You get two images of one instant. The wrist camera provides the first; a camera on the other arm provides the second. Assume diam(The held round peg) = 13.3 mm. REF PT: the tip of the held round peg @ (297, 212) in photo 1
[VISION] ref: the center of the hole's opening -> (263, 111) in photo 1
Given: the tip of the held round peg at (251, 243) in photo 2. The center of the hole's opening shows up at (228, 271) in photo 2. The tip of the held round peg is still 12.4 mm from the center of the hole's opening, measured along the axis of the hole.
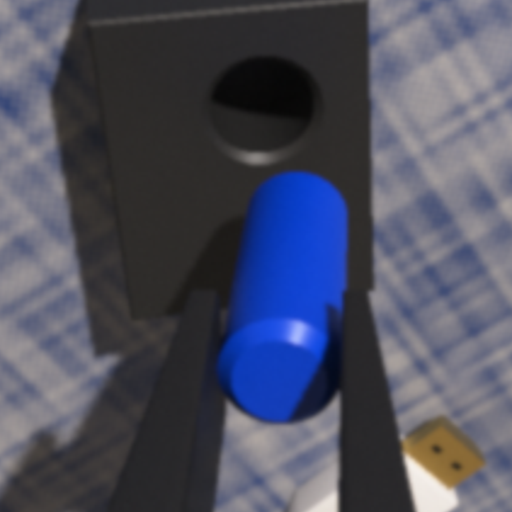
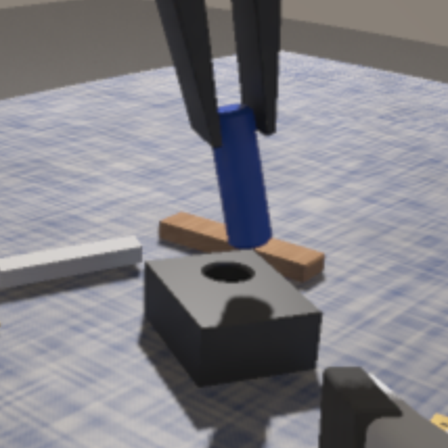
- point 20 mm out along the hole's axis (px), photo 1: (281, 186)
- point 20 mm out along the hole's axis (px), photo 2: (231, 209)
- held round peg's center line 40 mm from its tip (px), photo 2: (229, 110)
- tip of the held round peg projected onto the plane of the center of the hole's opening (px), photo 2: (248, 282)
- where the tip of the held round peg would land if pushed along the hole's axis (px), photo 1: (285, 166)
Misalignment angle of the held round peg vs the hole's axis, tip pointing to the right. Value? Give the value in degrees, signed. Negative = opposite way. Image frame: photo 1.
9
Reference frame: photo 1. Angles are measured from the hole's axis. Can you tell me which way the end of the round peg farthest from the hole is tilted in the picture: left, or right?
Left
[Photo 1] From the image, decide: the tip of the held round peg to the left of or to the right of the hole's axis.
right
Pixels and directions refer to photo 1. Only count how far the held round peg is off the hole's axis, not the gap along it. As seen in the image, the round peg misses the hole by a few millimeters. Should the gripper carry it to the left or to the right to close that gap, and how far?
To the left, 1 mm
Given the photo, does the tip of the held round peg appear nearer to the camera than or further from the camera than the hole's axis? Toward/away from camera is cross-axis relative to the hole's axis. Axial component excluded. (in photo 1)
further
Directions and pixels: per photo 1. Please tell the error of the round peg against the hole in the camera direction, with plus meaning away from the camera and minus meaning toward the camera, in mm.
+9 mm
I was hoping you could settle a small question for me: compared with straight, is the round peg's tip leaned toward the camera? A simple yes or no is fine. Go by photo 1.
No
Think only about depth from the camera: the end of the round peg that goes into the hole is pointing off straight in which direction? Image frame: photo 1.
Away from the camera
